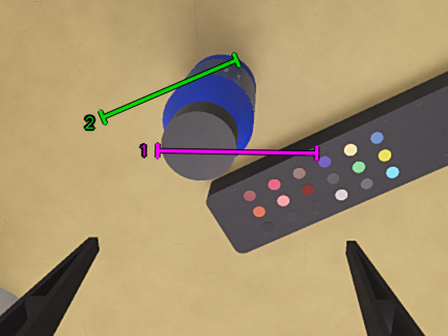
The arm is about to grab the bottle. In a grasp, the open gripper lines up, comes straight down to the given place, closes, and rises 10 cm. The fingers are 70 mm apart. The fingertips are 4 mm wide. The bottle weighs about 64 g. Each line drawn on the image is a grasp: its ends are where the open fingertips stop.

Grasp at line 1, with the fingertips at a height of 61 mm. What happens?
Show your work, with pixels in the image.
Open fingertips: (157, 150) and (316, 153)
Way in: clear.
The fingers overlap it by 23 mm from their tips.
They meet a corner or a slope.
That's too steep for friction to hold.
Answer: It slips out as the fingers close.
